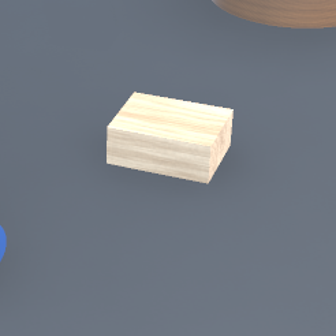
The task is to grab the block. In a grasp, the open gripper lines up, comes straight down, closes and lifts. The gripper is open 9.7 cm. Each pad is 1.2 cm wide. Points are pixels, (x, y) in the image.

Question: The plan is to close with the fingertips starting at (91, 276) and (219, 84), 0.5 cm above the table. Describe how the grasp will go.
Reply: It's held firmly, and lifts cleanly.
